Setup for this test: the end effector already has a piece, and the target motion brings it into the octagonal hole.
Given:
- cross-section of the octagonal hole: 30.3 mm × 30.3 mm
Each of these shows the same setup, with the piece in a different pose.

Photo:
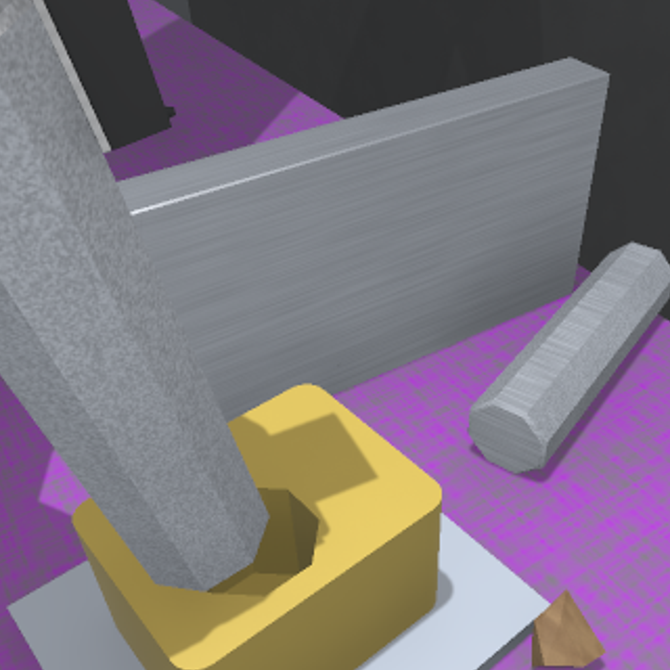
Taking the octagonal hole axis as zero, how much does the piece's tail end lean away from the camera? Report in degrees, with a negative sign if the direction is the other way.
-5
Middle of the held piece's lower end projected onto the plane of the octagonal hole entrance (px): (209, 553)
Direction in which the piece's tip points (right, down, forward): [0.15, 0.65, 0.74]

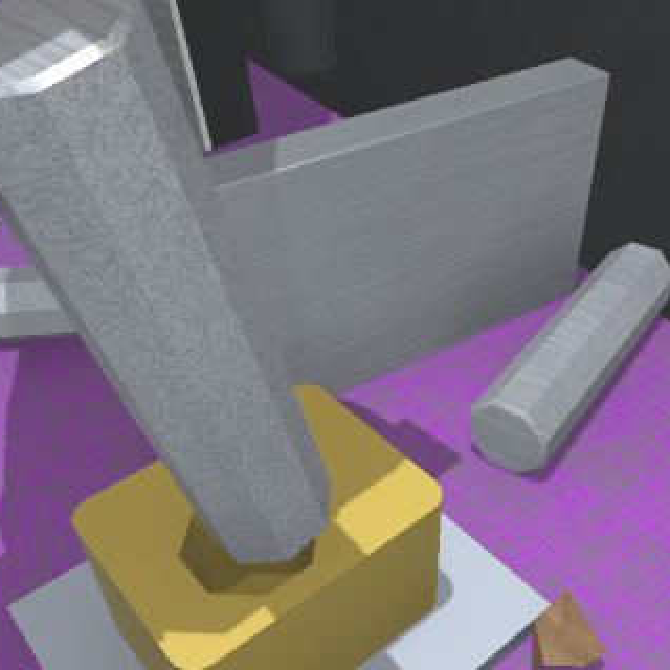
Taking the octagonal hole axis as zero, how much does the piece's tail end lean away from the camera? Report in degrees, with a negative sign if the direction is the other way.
-6
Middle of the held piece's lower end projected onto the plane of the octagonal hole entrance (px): (273, 523)
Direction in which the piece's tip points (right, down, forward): [0.18, 0.64, 0.75]

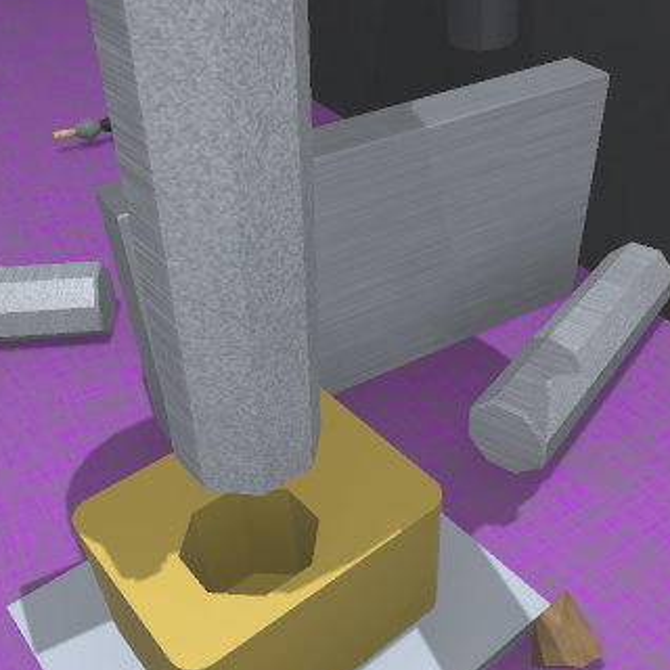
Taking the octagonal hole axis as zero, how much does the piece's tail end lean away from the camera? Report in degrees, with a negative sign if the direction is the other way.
2
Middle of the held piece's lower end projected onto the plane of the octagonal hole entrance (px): (266, 543)
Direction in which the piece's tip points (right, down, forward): [-0.02, 0.78, 0.63]

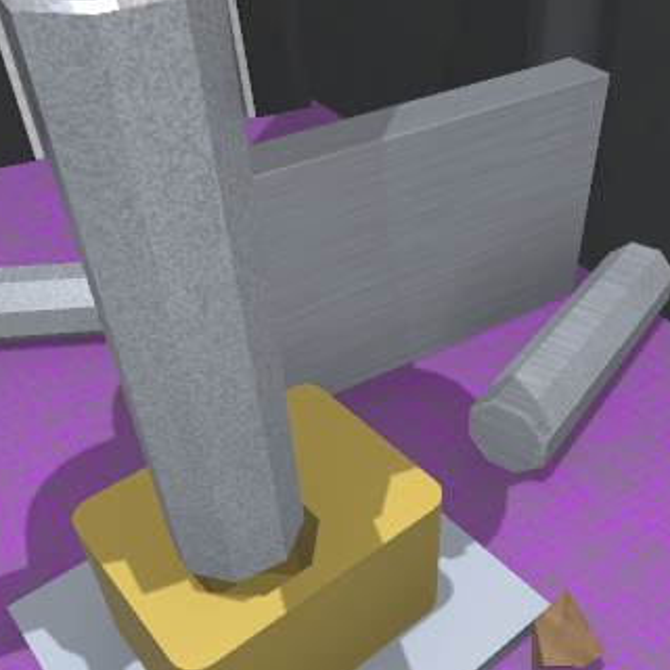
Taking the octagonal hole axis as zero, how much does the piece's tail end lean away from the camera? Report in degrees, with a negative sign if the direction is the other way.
1
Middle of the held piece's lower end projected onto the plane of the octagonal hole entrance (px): (241, 546)
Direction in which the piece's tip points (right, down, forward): [0.04, 0.76, 0.65]

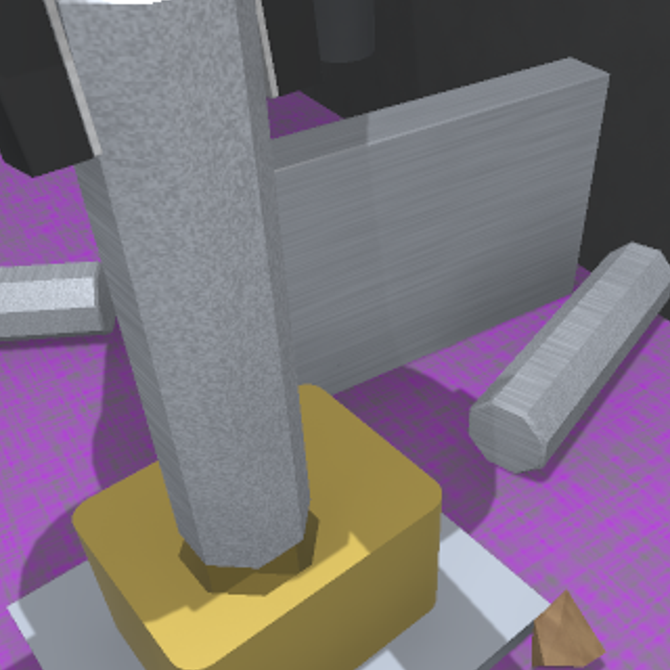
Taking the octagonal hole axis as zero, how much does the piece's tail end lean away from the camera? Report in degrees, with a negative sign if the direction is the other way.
0
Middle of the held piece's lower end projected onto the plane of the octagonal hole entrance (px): (250, 538)
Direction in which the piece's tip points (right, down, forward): [0.02, 0.75, 0.66]

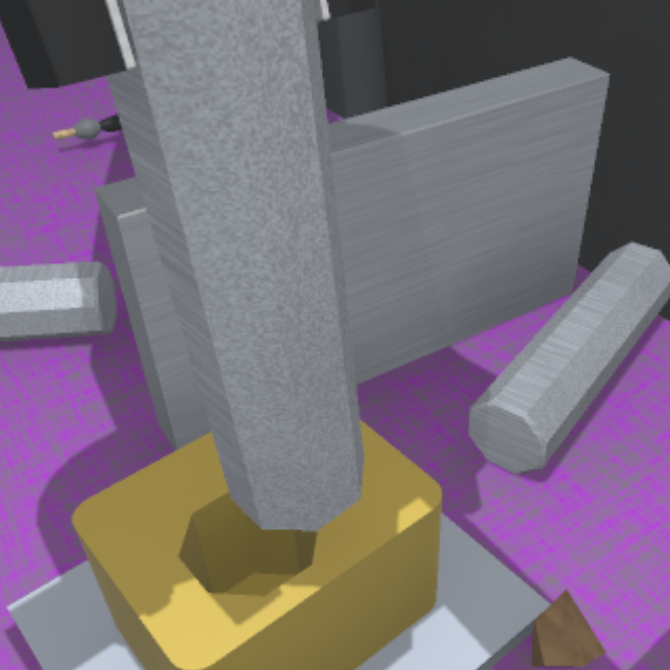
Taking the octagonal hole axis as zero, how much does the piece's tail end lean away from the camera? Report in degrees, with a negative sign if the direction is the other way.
-1
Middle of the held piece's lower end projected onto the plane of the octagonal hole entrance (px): (305, 534)
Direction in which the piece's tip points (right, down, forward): [0.07, 0.73, 0.68]

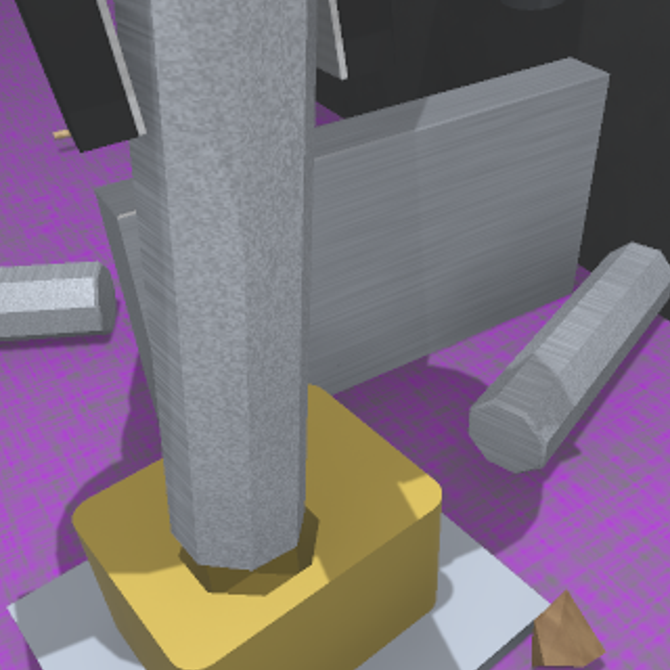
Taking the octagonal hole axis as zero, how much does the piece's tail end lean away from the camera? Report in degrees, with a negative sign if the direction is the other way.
5
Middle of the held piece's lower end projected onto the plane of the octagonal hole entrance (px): (243, 543)
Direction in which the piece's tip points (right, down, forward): [-0.07, 0.82, 0.57]

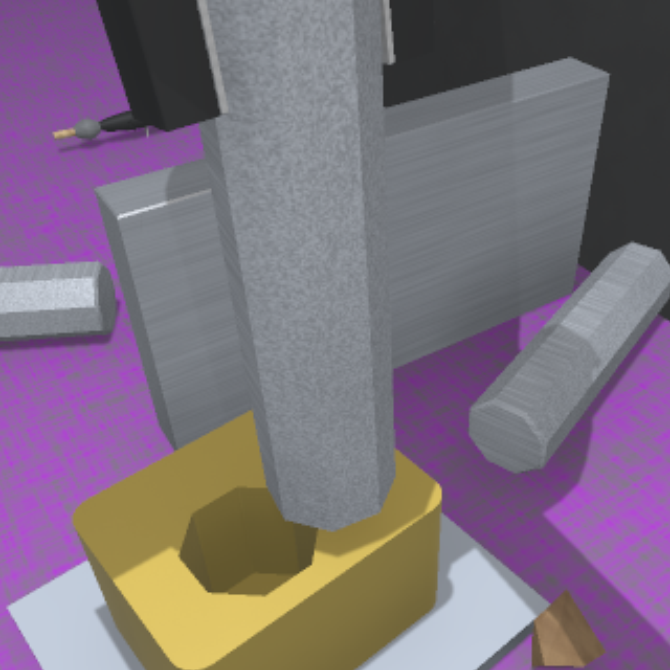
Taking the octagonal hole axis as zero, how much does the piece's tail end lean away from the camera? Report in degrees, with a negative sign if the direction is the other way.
1
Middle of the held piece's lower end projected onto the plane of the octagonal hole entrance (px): (333, 507)
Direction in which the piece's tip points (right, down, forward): [0.04, 0.76, 0.65]
